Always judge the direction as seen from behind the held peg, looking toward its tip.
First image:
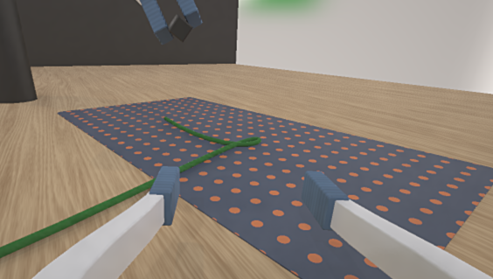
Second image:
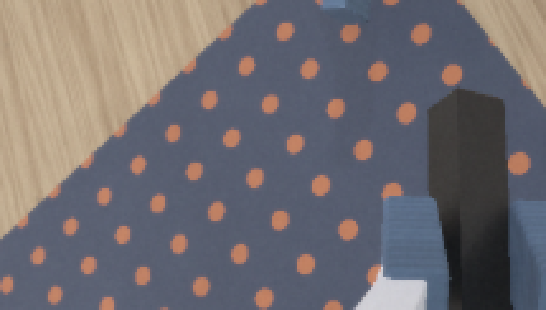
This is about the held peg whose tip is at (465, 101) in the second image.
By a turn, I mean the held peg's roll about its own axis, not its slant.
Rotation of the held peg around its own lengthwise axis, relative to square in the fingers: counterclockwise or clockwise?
Clockwise
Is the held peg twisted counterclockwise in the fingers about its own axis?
No
